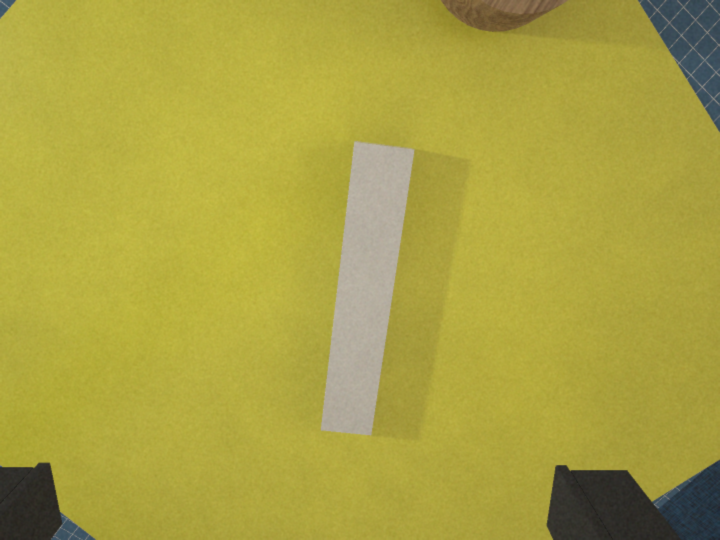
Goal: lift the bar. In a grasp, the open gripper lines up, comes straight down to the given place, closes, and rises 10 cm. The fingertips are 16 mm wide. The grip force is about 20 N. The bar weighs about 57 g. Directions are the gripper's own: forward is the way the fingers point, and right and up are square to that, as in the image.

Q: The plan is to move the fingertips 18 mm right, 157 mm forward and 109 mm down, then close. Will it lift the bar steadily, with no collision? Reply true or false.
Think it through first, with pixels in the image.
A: Open fingertips: (276, 452) and (456, 453)
Their height above the table: 7 mm
Way in: clear.
Between the pads: nothing. They close 9 mm to the side of it.
Answer: false

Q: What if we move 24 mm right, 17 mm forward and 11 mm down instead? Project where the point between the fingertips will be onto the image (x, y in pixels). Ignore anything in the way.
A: (406, 481)

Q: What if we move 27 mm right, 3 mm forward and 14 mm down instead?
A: (426, 533)
